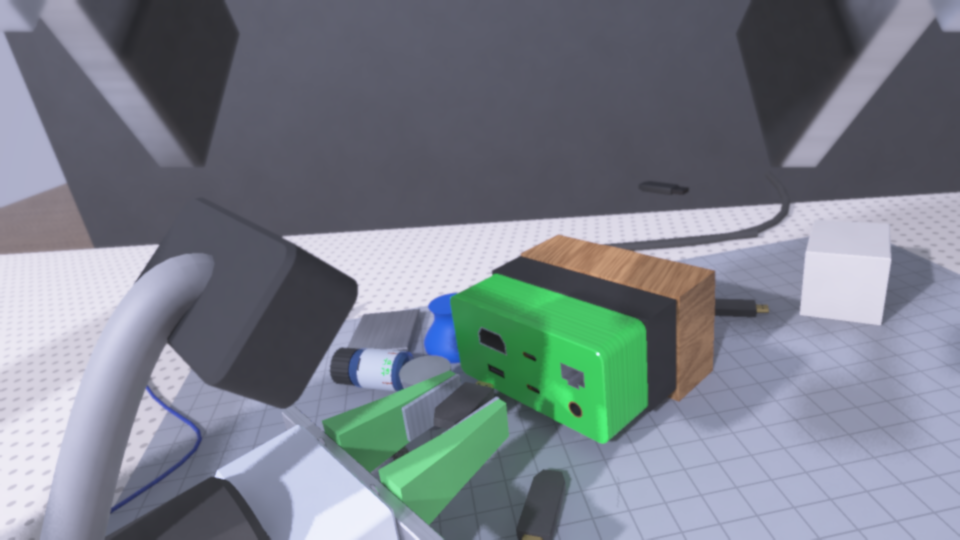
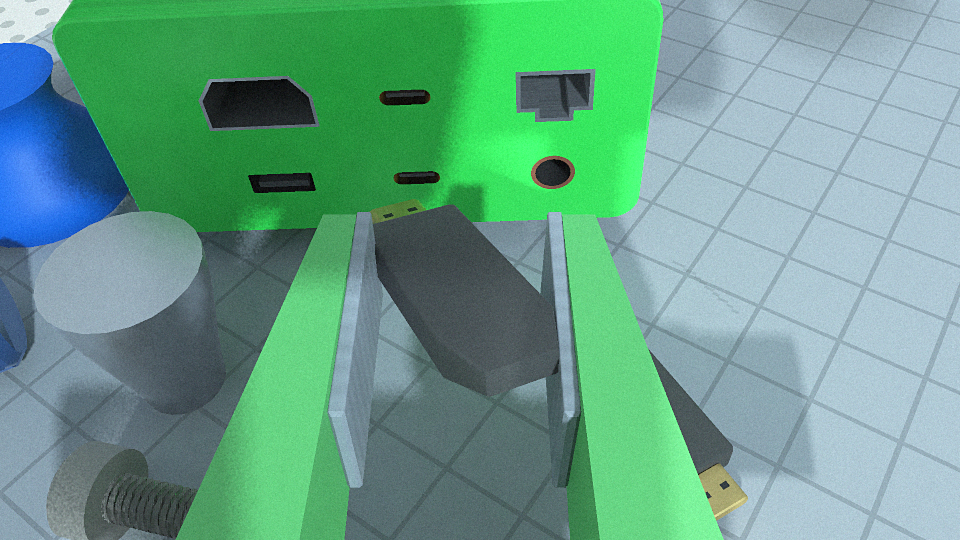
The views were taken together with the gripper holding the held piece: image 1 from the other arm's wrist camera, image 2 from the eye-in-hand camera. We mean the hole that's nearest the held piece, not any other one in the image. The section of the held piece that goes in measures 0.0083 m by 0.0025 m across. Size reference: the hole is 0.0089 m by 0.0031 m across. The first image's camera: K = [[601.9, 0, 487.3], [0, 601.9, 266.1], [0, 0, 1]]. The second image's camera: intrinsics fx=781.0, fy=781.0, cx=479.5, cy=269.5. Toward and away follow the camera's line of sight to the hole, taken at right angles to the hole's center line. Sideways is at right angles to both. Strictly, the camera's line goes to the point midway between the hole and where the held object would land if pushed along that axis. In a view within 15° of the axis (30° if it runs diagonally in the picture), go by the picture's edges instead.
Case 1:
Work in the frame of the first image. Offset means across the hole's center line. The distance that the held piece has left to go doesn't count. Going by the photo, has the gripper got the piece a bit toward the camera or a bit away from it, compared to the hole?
A bit toward the camera, 0.6 mm.

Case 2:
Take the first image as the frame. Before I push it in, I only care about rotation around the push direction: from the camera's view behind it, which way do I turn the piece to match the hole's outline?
Counterclockwise

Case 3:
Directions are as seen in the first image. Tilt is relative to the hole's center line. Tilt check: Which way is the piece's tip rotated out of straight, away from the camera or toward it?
The tip is rotated 29° away from the camera.

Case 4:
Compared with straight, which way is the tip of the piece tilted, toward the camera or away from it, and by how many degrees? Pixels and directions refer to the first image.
Away from the camera, 29°
